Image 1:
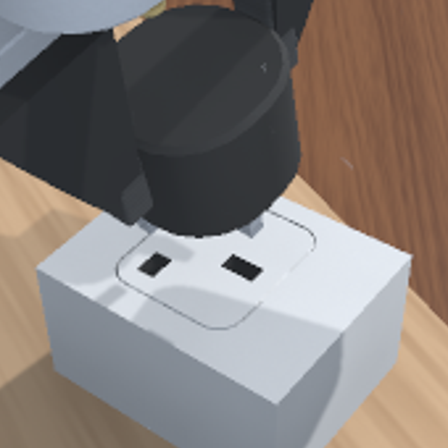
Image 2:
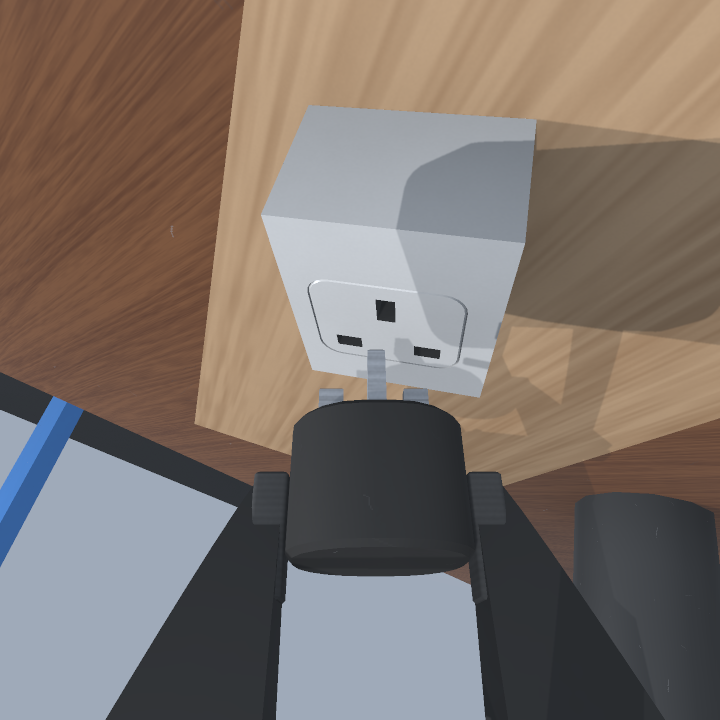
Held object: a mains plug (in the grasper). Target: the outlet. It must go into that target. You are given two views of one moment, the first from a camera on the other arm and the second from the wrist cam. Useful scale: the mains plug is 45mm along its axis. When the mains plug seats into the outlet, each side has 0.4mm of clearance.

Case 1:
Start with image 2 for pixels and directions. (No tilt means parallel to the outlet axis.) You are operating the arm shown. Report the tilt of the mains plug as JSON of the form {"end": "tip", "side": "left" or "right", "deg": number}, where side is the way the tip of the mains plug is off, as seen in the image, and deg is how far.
{"end": "tip", "side": "left", "deg": 13}
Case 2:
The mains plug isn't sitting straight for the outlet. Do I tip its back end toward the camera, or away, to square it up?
Away
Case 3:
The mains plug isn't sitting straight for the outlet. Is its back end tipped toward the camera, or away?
Toward
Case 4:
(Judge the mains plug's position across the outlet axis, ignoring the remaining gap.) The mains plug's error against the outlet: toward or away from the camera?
Toward
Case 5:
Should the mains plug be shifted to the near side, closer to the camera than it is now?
No
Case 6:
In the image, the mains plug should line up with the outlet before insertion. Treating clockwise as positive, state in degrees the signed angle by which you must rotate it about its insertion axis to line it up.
-5°
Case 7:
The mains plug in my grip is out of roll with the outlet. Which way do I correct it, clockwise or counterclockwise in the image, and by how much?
Counterclockwise, by 5°.
